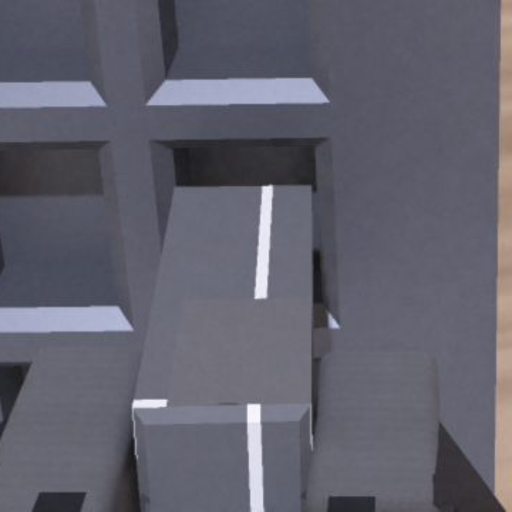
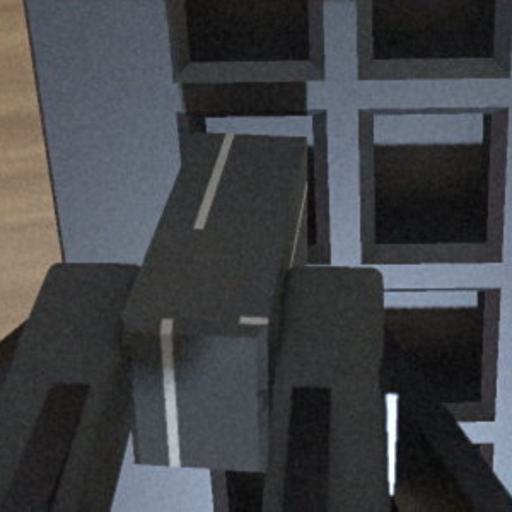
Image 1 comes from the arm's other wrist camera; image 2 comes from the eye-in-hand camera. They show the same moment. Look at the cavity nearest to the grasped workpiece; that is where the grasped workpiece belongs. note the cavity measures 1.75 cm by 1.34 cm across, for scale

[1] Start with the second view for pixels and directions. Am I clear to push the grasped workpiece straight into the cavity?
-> No. Swing the grasped workpiece's tail end 3.5 deg right, pivoting on its tip. Shift the grasped workpiece 1.0 mm farther from the camera. Then slide it straight in.
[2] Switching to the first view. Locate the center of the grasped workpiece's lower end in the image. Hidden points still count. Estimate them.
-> (246, 259)
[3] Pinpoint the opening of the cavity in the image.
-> (247, 237)
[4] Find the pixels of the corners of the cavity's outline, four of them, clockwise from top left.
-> (169, 156), (313, 154), (321, 313), (185, 315)
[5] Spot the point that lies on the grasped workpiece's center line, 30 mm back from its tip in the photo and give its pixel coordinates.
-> (229, 470)
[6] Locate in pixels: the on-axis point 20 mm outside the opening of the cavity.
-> (222, 361)
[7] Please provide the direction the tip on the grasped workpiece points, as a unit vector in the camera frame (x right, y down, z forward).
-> [-0.06, -0.42, 0.91]
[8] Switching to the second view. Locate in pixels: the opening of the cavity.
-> (256, 190)
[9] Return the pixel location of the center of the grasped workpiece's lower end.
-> (253, 194)
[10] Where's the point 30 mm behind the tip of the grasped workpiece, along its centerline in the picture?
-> (204, 373)
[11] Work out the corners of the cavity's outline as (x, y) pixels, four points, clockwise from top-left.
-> (192, 124), (311, 123), (316, 253), (203, 254)
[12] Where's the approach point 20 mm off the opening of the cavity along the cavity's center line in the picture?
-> (239, 296)
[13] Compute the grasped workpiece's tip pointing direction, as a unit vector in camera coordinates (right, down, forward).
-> [0.07, -0.42, 0.90]
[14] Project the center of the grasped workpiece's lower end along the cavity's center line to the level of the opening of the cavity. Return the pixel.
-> (255, 183)
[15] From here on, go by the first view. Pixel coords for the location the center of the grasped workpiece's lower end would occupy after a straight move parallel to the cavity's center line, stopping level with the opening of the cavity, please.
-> (249, 246)
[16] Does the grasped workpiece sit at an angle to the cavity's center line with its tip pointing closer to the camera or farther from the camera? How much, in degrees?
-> Farther, 1.0 deg
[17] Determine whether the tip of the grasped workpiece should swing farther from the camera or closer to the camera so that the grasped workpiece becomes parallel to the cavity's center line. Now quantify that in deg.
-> Closer, 1.0 deg
